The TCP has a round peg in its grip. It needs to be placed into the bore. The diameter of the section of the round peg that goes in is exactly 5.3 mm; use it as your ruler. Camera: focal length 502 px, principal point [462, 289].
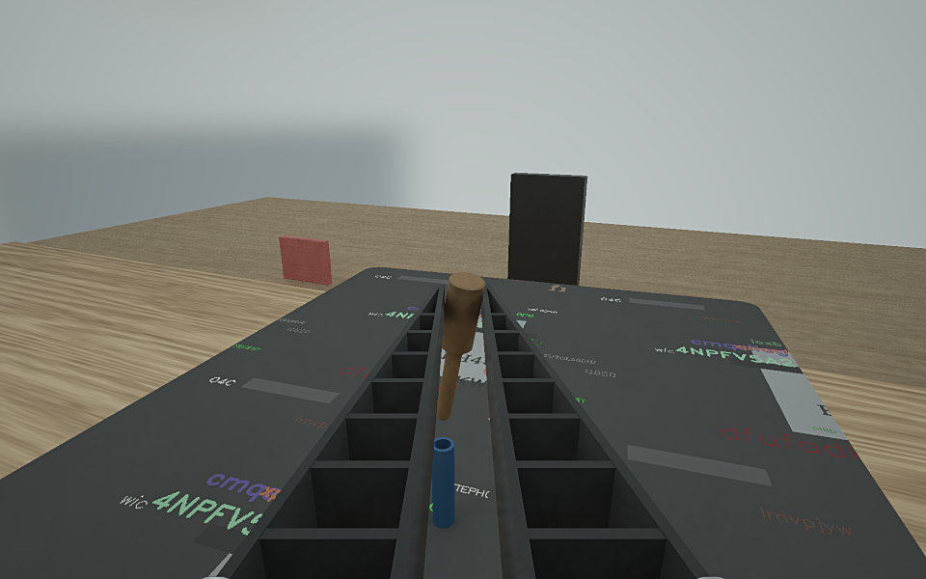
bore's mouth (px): [442, 444]
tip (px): [442, 418]
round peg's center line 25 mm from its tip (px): [452, 360]
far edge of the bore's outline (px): [442, 439]
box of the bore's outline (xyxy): [434, 439, 451, 449]
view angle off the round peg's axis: 48°
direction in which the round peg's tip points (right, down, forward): [-0.16, 0.87, 0.46]
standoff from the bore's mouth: 10.2 mm
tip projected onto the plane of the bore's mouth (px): [442, 443]
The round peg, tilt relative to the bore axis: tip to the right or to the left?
left
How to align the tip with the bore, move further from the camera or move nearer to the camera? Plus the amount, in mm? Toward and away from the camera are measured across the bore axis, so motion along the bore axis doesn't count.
0.7 mm nearer
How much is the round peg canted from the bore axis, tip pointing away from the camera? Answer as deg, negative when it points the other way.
+9
